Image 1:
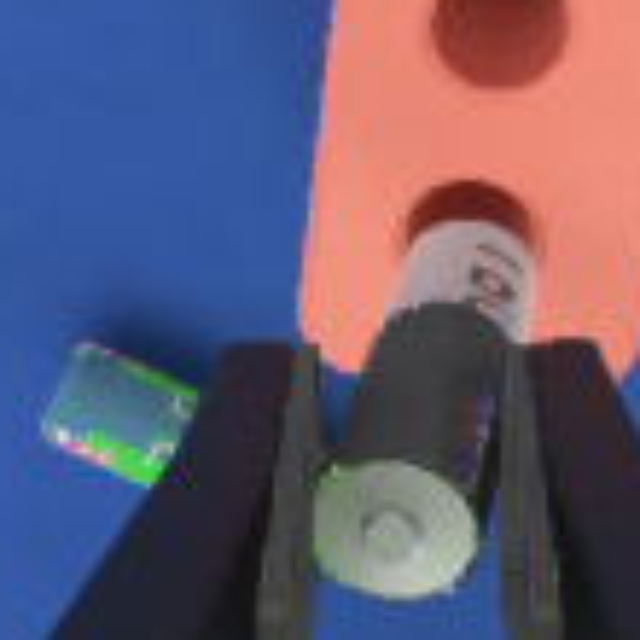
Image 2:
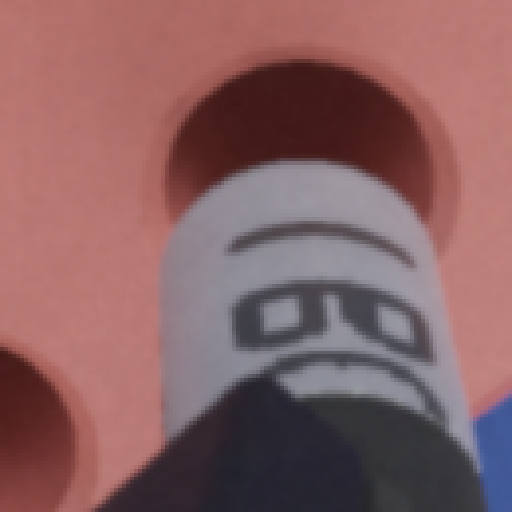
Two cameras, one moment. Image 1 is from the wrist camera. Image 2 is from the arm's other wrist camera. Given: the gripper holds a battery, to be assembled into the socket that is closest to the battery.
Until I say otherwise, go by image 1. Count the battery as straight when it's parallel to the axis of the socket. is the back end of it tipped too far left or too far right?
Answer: left
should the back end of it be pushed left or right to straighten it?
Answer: right
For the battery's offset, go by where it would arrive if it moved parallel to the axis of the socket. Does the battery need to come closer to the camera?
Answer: No.
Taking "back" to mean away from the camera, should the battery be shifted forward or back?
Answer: back
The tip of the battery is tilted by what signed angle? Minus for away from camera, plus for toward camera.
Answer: -3°
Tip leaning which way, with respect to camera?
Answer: Away from the camera.
